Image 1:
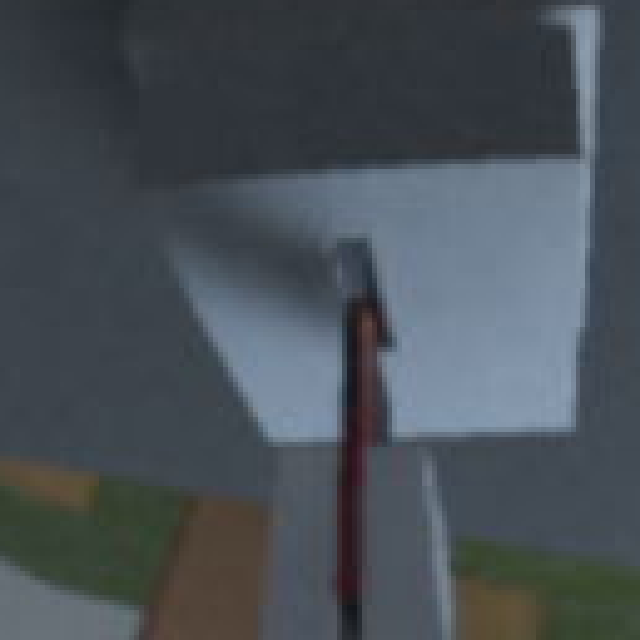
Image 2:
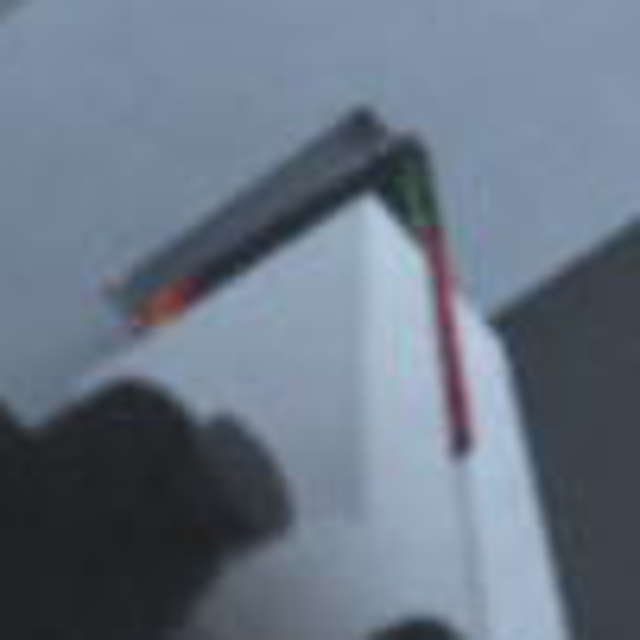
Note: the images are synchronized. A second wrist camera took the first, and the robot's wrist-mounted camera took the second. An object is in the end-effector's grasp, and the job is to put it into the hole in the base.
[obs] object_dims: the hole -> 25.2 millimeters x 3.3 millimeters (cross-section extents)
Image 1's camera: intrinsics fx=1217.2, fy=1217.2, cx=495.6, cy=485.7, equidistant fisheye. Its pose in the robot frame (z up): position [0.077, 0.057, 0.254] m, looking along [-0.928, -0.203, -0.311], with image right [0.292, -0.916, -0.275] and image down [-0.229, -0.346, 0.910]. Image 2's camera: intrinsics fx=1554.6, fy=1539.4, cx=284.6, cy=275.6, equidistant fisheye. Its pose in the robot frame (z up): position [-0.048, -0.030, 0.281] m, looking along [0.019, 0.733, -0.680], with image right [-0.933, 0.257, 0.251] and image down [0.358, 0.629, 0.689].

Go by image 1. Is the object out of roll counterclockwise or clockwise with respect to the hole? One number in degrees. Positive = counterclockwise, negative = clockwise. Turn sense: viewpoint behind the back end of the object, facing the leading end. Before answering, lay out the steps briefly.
Across its leading end, its midline runs from (360, 356) to (379, 355)
Matched to the hole, that would run from (360, 356) to (379, 355)
So it's rolled about 0°
Answer: 0
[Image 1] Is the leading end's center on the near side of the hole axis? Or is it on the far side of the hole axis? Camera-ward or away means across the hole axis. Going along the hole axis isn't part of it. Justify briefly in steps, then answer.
Image 1: leading end at (370, 356), hole at (365, 299)
Image 2: leading end at (280, 229), hole at (240, 222)
Let g be the gap along the axis, d the offset away from image 1's camera, and s the offset to the right in image 1
s ≈ 0.6 mm
In image 1 it looks 6.2 mm out along the axis: 0.88 g + 0.48 d = 6.2
In image 2 it looks 2.8 mm across the axis (right is positive): 0.9 d - 0.44 s = 2.8
Solving: g = 5.2 mm, d = 3.4 mm
Answer: Far side
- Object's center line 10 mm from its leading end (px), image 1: (368, 437)
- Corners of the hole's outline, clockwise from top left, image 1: (331, 241), (364, 239), (394, 349), (366, 351)
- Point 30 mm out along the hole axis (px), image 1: (363, 567)
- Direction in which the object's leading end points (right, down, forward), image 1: [-0.03, -0.91, 0.41]
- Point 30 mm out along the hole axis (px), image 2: (262, 472)
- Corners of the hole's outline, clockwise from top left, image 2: (96, 300), (364, 108), (391, 140), (125, 328)
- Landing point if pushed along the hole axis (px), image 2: (276, 195)
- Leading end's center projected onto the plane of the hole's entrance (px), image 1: (370, 314)
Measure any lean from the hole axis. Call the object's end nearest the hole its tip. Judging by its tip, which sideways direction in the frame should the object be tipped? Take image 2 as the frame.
Left
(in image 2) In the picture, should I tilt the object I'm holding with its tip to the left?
Yes
